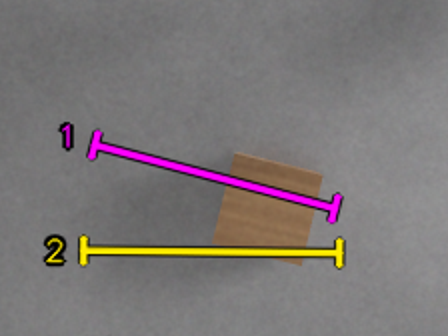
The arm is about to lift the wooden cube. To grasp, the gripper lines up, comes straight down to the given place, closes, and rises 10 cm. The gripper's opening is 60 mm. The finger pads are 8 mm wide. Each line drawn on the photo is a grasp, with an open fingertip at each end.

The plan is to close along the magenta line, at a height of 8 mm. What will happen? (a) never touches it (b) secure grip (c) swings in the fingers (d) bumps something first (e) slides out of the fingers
b
